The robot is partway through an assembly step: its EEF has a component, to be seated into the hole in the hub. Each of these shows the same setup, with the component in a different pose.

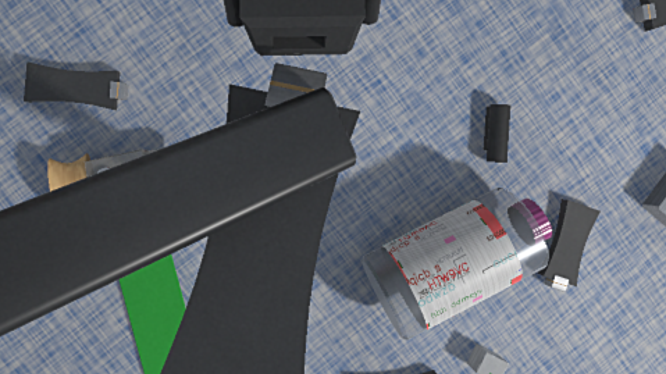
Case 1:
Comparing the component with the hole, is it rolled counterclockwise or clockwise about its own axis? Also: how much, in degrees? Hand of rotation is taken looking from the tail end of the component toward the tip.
1.4° clockwise
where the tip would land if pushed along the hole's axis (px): (299, 45)
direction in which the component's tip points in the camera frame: [0.20, -0.95, 0.23]

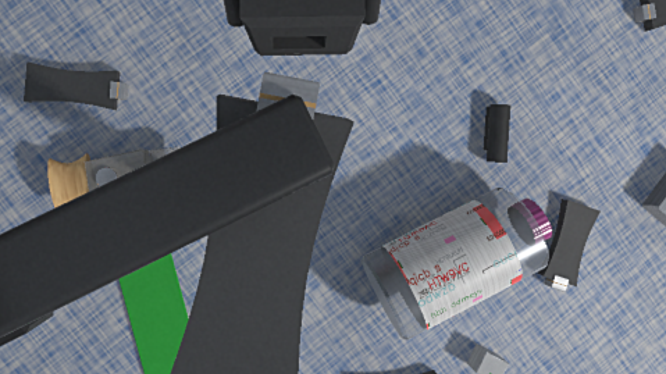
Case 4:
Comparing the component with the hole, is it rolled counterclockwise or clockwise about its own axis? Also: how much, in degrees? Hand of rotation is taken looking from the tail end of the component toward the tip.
4.1° clockwise
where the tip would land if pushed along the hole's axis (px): (290, 37)
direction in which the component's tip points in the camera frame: [0.19, -0.97, -0.13]

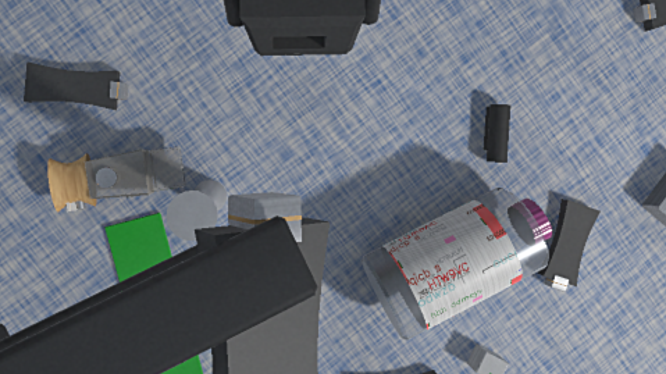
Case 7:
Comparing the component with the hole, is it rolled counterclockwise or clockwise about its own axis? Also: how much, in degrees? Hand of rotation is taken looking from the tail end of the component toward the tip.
35.0° clockwise
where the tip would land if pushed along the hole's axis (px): (261, 43)
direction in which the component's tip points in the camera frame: [-0.01, -1.00, -0.02]

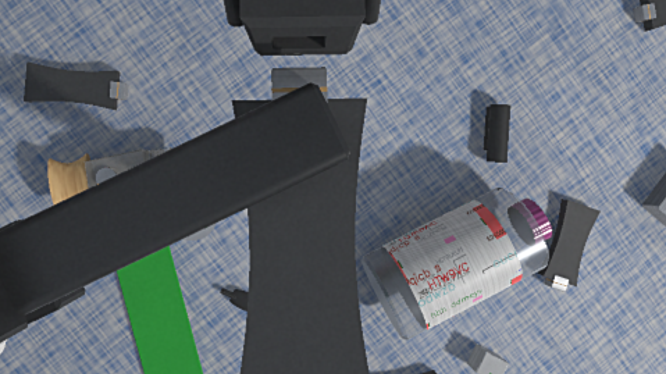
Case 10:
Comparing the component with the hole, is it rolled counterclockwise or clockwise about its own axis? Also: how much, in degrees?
0.0°
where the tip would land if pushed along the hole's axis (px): (298, 42)
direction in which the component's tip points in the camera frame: [-0.02, -1.00, 0.02]

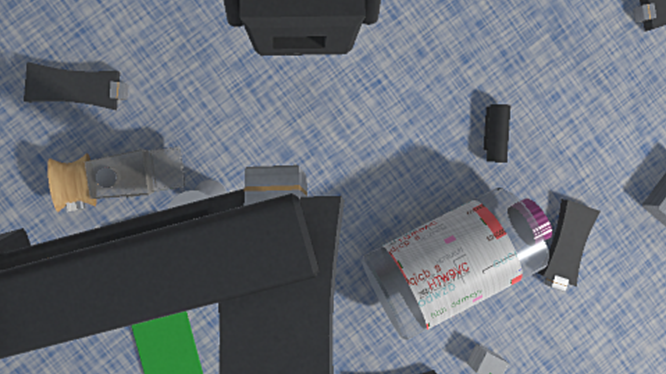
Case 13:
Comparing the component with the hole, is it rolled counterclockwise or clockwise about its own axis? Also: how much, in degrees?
7.8° counterclockwise
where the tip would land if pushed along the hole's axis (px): (274, 43)
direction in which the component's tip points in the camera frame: [-0.01, -0.98, 0.19]

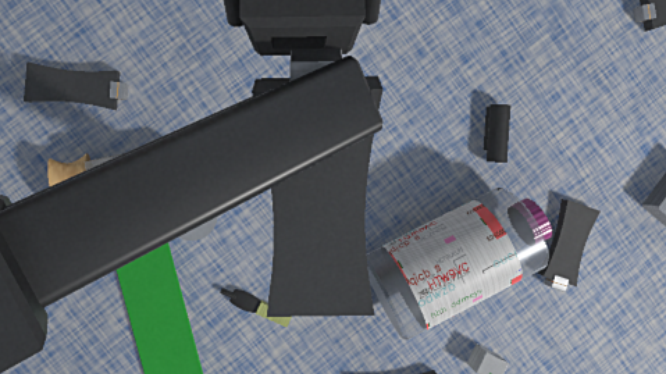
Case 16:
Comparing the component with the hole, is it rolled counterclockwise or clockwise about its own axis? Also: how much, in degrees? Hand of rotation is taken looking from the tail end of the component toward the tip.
0.9° counterclockwise
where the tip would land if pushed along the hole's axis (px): (316, 43)
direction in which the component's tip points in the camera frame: [-0.02, -0.91, -0.42]

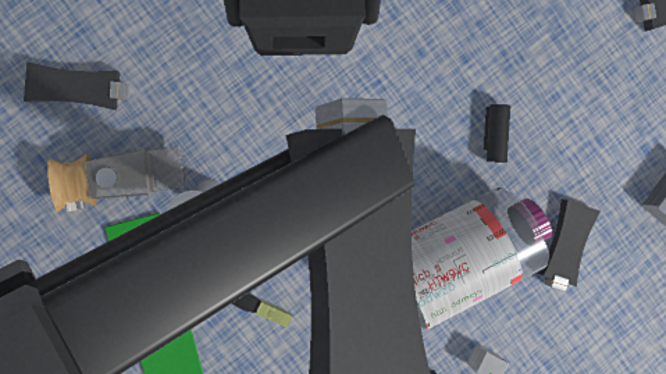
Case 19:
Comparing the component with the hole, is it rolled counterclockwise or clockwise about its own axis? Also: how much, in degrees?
28.9° clockwise
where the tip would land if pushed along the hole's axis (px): (348, 45)
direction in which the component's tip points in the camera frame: [-0.07, -1.00, 0.07]

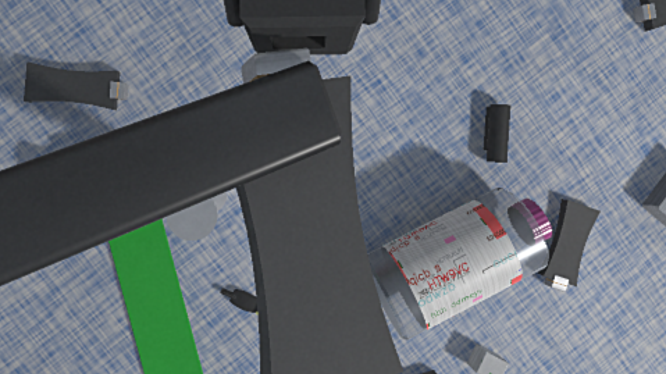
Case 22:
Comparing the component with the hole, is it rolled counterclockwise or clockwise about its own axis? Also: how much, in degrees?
19.2° clockwise
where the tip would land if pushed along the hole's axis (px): (273, 36)
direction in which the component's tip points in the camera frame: [-0.18, -0.98, 0.00]
